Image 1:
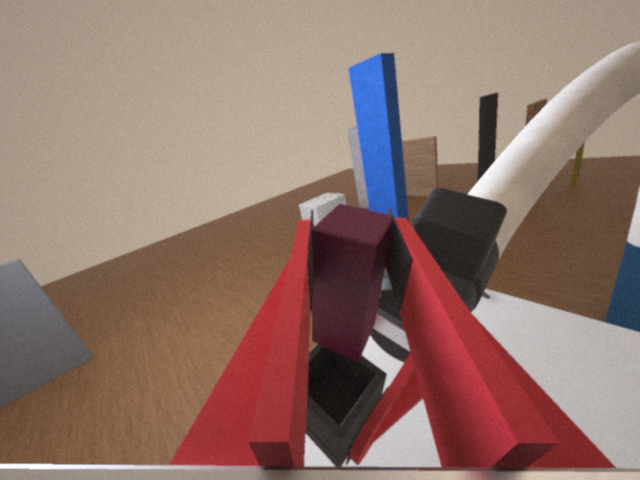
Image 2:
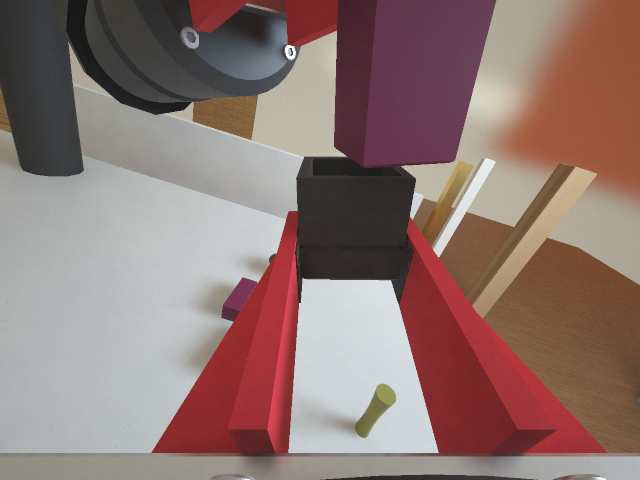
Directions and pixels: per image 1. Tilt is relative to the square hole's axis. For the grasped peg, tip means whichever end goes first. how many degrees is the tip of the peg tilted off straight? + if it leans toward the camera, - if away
+2°
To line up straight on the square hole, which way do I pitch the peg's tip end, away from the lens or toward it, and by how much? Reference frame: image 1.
Away from the lens, 2°
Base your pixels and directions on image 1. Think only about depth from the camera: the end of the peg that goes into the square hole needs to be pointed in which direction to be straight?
Away from the camera
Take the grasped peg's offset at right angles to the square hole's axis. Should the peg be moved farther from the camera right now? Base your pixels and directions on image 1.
No
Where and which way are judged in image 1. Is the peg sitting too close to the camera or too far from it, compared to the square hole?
Too far
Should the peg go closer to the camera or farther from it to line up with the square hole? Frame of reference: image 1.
Closer
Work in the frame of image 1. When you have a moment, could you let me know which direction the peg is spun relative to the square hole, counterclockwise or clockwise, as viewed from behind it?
Counterclockwise
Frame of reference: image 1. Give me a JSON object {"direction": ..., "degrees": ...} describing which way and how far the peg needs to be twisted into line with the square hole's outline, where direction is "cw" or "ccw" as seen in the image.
{"direction": "cw", "degrees": 14}
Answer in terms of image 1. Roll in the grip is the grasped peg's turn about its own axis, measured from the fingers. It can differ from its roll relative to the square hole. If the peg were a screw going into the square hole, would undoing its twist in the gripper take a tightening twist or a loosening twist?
It would take a loosening twist of 27 degrees.
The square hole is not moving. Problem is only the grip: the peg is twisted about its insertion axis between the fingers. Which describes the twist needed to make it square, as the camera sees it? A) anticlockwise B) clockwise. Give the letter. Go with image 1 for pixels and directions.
A
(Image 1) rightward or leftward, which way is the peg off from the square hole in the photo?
rightward
